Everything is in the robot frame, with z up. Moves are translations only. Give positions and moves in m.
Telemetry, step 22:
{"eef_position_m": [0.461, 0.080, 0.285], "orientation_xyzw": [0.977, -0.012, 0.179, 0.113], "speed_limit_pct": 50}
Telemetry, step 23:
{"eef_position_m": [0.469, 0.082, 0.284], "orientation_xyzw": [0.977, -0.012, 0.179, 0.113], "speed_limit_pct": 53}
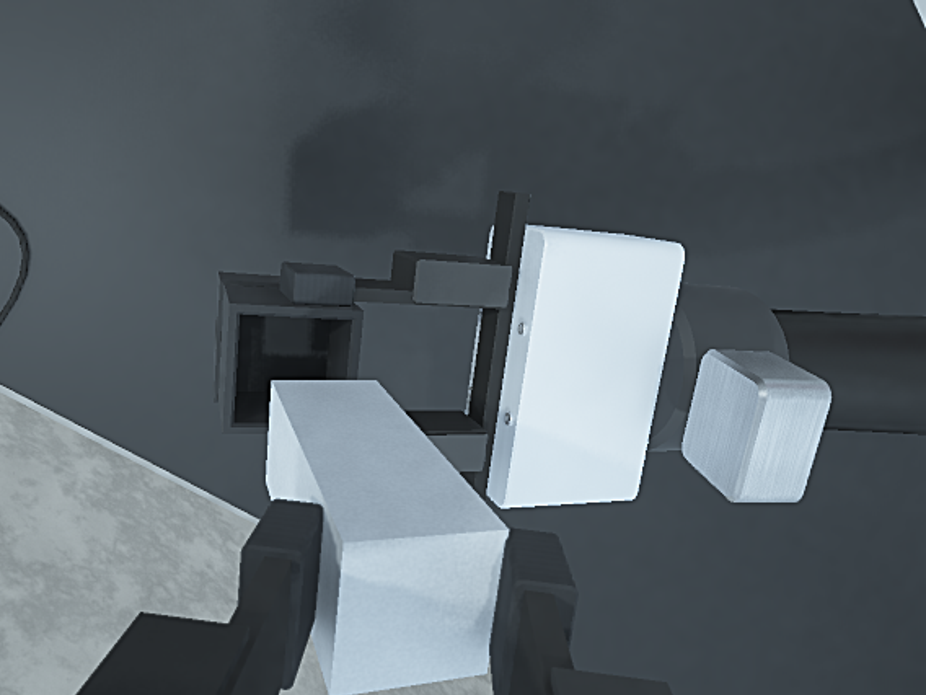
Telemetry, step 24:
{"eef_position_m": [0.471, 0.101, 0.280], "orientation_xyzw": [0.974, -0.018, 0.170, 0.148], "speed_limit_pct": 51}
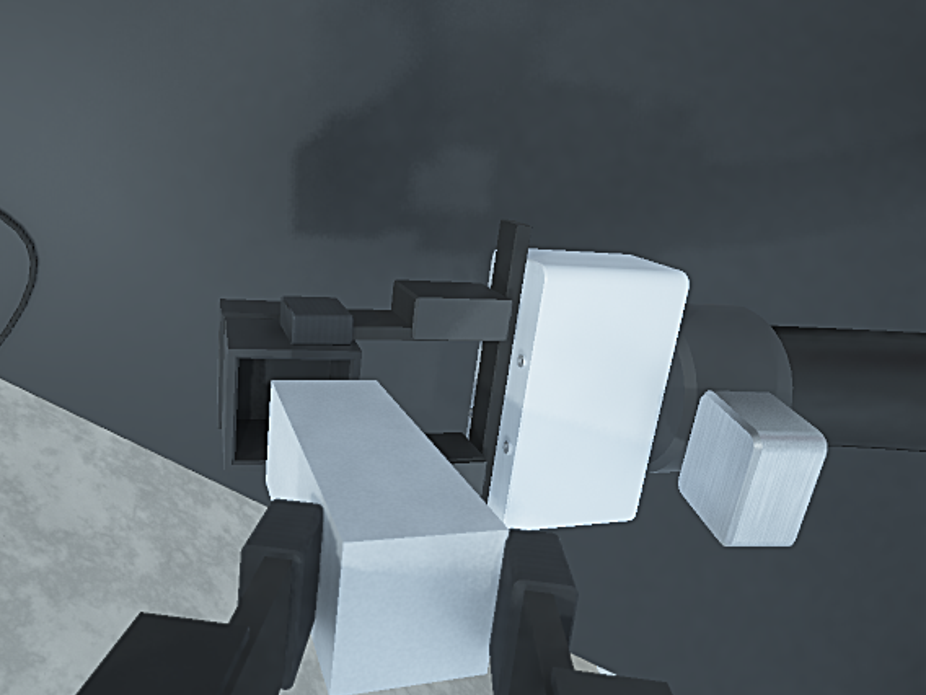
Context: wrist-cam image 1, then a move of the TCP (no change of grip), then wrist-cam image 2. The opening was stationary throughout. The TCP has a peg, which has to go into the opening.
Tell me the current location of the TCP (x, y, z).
[0.471, 0.101, 0.280]
